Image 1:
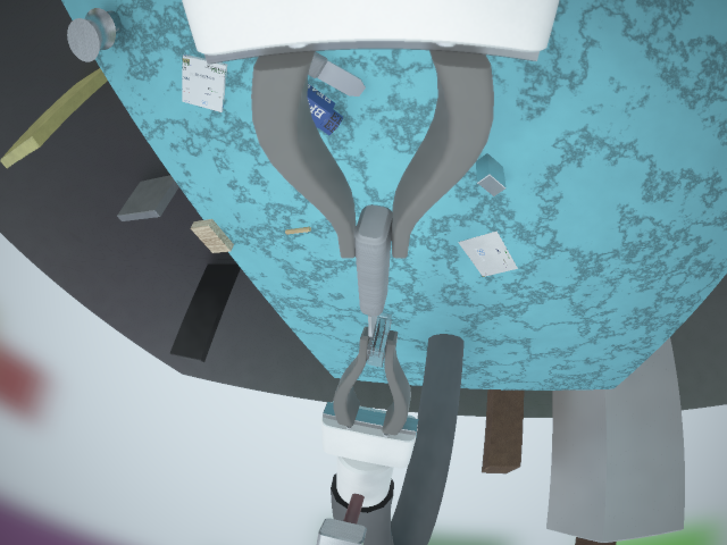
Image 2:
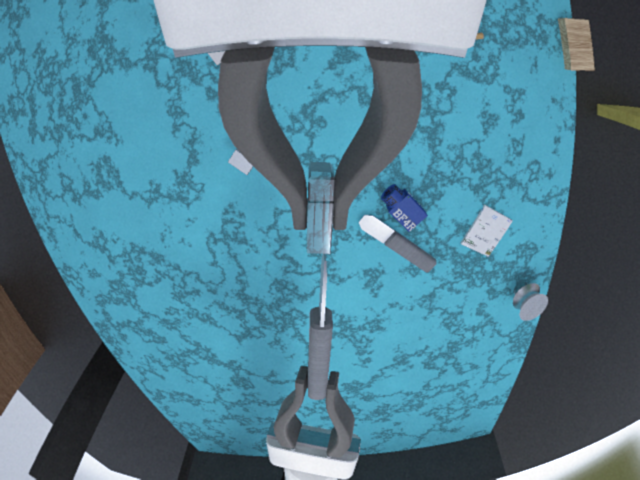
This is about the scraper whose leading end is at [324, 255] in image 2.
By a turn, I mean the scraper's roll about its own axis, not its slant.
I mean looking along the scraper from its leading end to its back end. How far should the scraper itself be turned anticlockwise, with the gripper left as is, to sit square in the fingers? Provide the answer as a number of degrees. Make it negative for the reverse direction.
-14
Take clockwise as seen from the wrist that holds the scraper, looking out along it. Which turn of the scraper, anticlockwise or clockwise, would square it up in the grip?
Anticlockwise
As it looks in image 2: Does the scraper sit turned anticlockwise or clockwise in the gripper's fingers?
Anticlockwise
